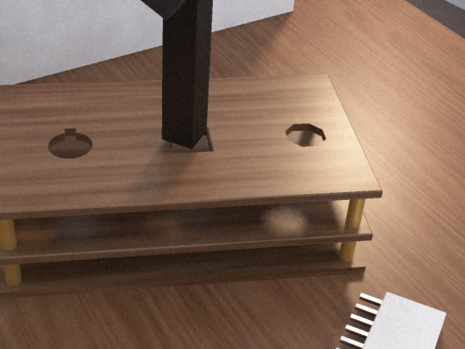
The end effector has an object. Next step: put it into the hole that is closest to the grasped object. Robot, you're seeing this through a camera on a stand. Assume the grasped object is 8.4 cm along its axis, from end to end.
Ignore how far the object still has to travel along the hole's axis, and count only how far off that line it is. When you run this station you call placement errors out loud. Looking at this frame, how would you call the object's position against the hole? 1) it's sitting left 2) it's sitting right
1
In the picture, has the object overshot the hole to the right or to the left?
It has overshot to the left.
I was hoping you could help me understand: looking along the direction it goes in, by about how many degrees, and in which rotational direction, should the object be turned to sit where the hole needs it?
33° counterclockwise
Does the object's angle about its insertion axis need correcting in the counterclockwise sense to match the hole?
Yes.
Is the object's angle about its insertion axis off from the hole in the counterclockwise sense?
No.
